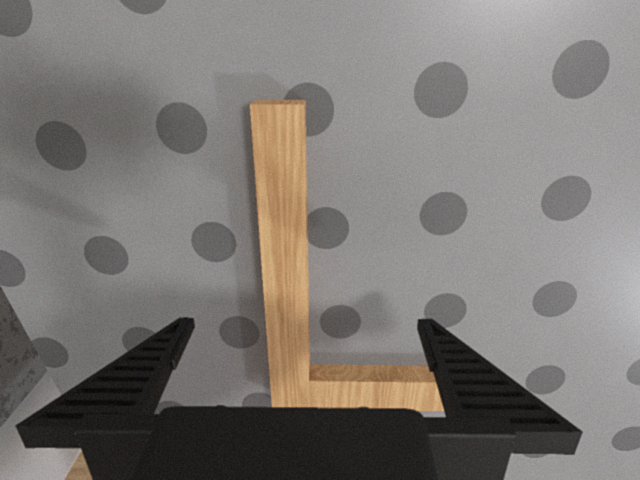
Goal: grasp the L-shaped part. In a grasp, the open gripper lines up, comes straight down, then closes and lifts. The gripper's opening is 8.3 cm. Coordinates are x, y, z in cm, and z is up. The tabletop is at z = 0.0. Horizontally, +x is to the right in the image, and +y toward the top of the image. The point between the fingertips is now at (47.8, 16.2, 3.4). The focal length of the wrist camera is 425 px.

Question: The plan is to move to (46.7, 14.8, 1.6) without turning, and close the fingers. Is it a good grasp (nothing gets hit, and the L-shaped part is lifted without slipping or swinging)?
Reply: No.

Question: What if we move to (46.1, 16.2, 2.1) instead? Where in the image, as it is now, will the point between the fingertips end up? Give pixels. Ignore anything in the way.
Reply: (262, 302)

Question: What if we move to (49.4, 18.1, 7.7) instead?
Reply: (356, 364)
